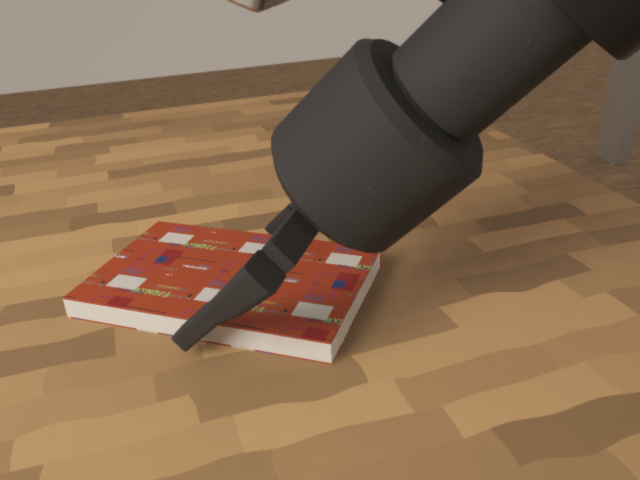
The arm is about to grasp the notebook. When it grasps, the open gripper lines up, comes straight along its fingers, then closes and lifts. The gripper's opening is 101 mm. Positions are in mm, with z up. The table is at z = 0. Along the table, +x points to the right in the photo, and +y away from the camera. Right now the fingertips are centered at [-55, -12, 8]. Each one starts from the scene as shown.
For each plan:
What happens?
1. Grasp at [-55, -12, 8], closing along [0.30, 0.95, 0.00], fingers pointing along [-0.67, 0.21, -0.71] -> It's held firmly, and lifts cleanly.
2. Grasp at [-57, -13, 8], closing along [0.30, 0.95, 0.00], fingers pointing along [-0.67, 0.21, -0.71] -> It's held firmly, and lifts cleanly.
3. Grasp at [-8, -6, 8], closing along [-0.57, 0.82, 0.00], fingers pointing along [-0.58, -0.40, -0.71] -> It slips out as the fingers close.
